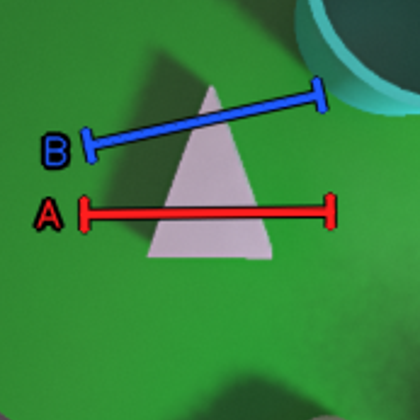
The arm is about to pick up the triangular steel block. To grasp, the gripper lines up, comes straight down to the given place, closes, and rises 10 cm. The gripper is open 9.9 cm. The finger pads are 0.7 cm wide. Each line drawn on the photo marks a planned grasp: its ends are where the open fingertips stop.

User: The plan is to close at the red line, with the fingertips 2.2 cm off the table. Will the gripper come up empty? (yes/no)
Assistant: yes
